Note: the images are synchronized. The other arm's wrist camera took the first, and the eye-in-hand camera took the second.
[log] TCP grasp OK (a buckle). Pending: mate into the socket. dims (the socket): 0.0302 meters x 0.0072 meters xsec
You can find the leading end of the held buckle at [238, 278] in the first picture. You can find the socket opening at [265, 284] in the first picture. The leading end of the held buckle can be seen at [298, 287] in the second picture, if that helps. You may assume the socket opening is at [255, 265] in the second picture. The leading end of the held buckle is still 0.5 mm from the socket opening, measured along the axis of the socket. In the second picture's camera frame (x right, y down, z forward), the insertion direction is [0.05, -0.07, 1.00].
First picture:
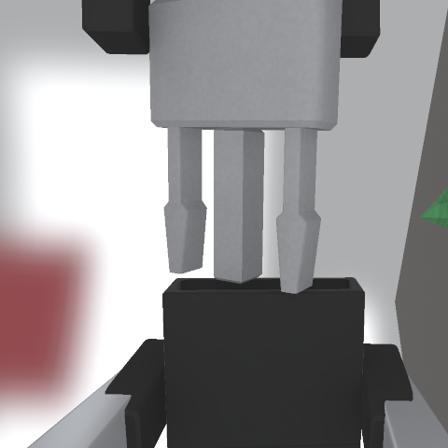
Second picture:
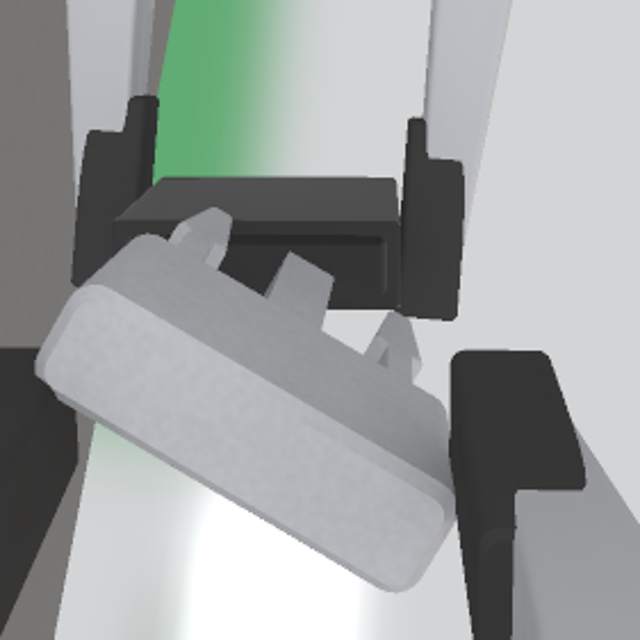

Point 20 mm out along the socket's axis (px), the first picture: [265, 168]
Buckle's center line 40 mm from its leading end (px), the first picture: [240, 42]
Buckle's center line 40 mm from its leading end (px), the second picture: [254, 409]
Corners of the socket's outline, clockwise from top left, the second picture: [124, 234], [386, 235], [387, 297], [125, 295]
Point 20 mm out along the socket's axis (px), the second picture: [234, 316]
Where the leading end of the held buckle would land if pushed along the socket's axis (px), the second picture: [298, 286]
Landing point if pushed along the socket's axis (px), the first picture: [238, 281]
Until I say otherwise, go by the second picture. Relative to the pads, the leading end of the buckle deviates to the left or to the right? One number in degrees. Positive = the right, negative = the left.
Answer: 2
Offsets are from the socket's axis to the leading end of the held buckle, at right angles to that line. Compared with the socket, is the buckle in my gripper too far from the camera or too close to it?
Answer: It's too far from the camera.
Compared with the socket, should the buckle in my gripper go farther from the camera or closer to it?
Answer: It should go closer to the camera.
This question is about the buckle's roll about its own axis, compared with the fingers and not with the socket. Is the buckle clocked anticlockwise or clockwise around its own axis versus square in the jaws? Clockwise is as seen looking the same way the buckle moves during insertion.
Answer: Clockwise
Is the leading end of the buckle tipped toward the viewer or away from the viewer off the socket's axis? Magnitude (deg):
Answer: Away, 1°
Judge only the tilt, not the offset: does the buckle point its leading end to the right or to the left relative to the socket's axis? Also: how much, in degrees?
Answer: Right, 1°
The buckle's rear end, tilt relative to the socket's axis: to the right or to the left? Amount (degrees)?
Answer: Left, 1°
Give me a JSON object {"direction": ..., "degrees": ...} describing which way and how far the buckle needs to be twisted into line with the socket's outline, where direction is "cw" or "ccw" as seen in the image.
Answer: {"direction": "ccw", "degrees": 30}
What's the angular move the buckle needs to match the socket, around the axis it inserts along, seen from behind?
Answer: 30 degrees counterclockwise
